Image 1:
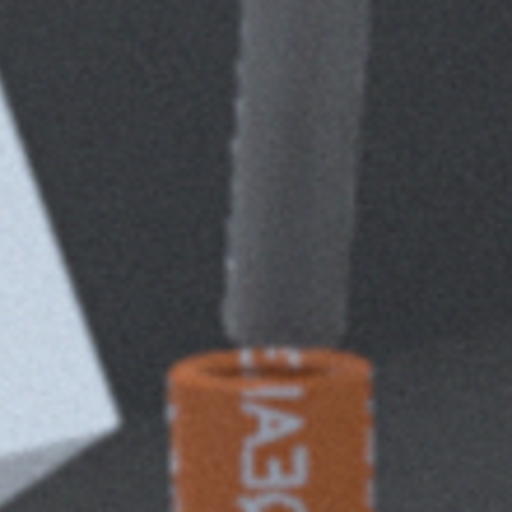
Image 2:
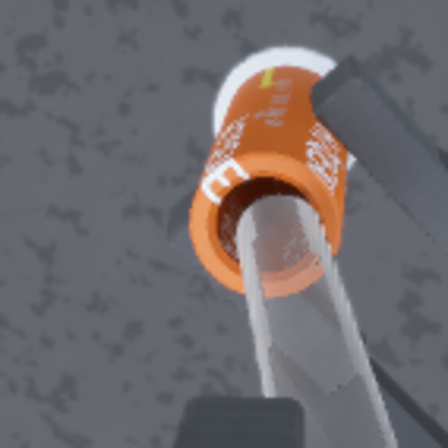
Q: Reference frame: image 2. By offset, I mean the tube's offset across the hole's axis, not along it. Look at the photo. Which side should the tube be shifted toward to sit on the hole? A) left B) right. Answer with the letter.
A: A
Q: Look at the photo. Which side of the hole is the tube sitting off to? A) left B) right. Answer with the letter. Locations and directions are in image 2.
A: B
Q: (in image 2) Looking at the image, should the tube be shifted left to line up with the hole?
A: Yes
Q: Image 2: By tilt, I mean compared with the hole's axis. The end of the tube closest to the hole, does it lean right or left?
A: It leans left.
